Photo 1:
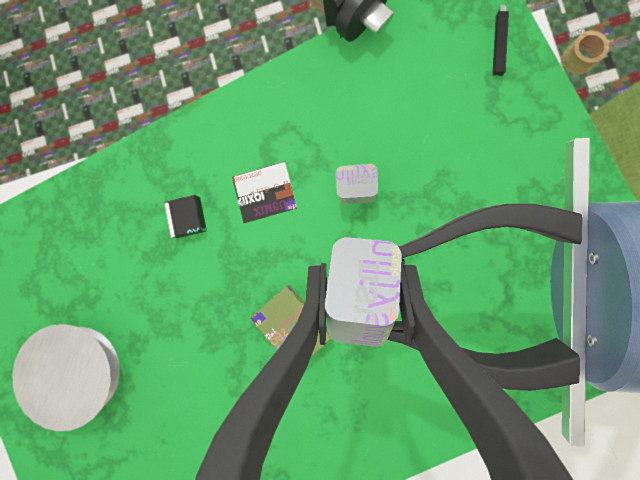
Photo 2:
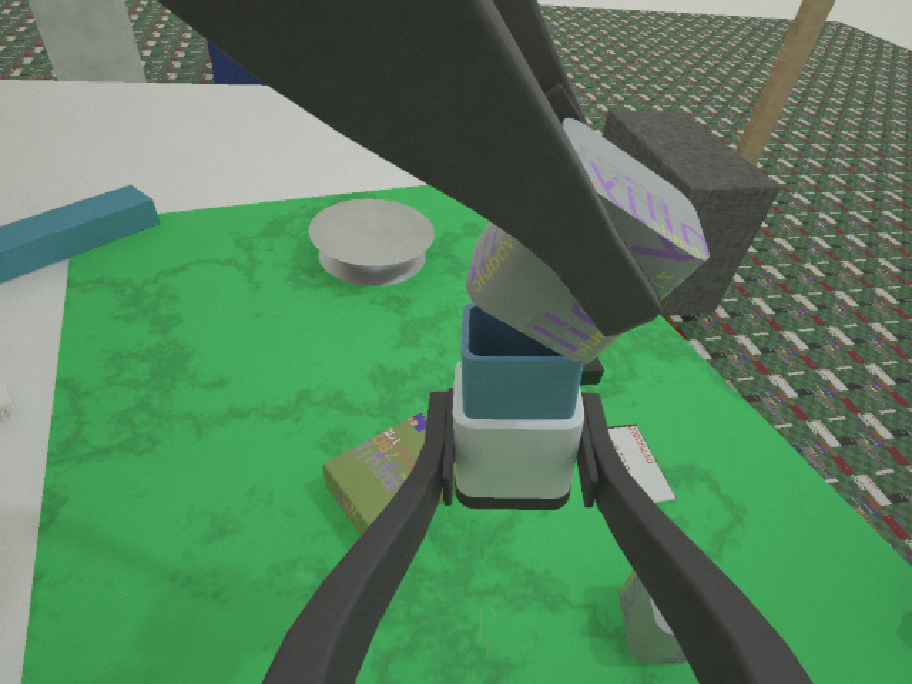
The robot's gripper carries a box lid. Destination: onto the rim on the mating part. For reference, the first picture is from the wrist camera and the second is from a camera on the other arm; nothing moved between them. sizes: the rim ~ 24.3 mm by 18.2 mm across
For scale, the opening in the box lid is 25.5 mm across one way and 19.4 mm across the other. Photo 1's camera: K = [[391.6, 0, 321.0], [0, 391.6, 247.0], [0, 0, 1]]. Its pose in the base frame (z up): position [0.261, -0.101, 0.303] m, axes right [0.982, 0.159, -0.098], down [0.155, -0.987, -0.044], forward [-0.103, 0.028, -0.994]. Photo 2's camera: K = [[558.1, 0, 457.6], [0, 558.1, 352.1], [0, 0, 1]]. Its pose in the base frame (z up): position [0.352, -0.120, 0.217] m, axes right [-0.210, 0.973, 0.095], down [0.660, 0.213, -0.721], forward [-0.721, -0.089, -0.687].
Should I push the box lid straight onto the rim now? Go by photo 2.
No. Swing the box lid's rear end 31 deg left, pivoting on its leading end. Twist it 7 deg counterclockwise, as seen from its rear end. Shift the box lid 2 mm left. Then push it straight on.
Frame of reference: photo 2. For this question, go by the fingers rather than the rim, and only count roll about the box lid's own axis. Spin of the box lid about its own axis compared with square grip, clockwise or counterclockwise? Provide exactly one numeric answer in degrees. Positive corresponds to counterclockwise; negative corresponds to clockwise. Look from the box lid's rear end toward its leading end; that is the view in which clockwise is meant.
-7
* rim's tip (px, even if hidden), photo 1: (360, 307)
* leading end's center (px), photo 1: (360, 307)
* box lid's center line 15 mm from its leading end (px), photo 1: (362, 293)
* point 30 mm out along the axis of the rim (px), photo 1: (360, 328)
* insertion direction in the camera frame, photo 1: [0.10, -0.07, 0.99]
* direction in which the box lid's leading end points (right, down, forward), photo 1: [0.04, 0.45, 0.89]
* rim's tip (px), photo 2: (521, 329)
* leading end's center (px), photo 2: (532, 299)
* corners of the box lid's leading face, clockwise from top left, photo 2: (477, 231), (591, 299), (593, 373), (460, 299)
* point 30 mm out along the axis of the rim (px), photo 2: (530, 193)
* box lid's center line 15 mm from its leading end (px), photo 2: (581, 245)
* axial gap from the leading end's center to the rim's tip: 8 mm
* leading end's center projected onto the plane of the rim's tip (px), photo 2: (530, 328)
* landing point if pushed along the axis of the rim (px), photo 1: (360, 303)
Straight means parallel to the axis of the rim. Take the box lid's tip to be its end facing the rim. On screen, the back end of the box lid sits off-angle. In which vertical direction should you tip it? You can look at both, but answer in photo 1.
Down
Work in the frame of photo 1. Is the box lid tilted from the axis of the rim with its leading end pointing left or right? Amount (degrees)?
3 deg left
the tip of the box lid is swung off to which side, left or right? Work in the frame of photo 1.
left
